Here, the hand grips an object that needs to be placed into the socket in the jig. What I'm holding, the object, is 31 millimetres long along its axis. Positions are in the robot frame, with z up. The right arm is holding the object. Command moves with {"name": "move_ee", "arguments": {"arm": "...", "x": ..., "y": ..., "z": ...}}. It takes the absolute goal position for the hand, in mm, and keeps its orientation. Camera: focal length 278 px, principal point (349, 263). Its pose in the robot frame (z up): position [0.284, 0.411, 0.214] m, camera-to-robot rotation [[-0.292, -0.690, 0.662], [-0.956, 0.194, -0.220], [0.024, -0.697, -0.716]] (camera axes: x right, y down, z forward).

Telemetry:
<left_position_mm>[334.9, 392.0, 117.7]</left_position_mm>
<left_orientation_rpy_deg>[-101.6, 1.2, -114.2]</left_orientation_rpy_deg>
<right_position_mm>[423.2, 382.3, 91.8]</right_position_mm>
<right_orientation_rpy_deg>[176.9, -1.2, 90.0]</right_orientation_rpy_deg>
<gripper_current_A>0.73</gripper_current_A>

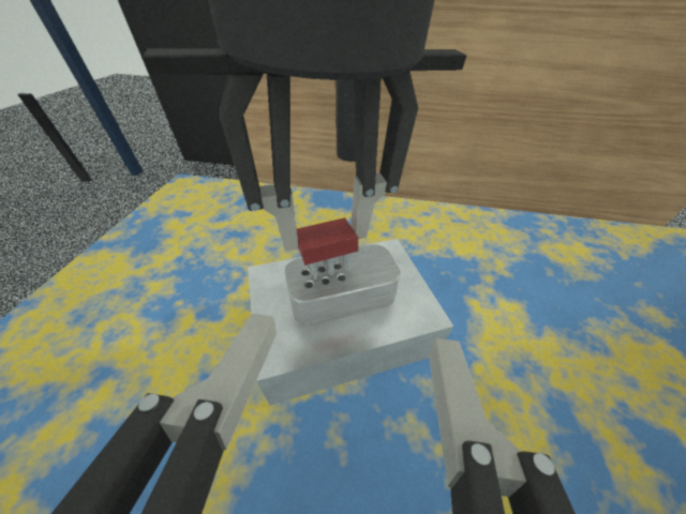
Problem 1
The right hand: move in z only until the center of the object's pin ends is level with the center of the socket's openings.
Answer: {"name": "move_ee", "arguments": {"arm": "right", "x": 423.2, "y": 382.3, "z": 88.4}}
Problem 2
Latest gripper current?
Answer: 0.73 A
